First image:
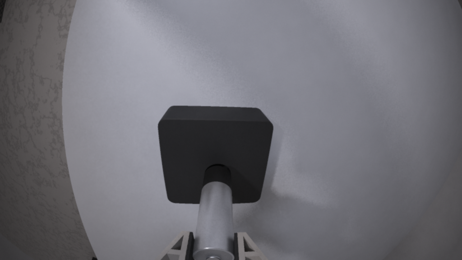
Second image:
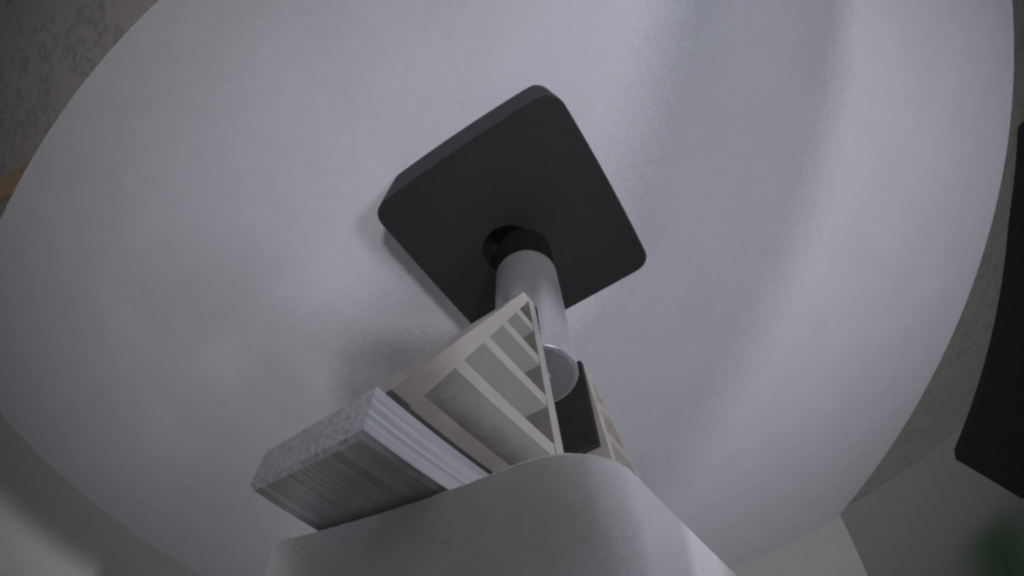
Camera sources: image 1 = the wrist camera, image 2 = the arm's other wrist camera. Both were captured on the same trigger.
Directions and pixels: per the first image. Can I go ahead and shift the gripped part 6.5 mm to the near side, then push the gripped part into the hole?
Not yet. That move goes the wrong way. Tilt the gripped part's tail end 5° right, pivoting on its leading end. Shift the gripped part 6.5 mm to the far side. Then slide it straight in.
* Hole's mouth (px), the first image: [217, 174]
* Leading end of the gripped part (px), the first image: [217, 176]
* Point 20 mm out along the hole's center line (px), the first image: [218, 190]
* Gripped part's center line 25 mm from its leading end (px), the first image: [216, 199]
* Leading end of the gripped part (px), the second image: [524, 253]
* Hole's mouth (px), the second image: [509, 249]
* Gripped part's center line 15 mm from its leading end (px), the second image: [525, 272]
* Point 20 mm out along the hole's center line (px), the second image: [512, 275]
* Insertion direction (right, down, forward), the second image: [-0.06, -0.55, 0.83]
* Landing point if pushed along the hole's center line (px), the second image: [521, 240]
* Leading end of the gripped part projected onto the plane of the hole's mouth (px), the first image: [217, 168]

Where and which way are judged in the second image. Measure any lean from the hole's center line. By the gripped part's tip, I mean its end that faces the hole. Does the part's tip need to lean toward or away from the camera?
It needs to lean toward the camera.

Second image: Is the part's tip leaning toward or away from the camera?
It's leaning away from the camera.
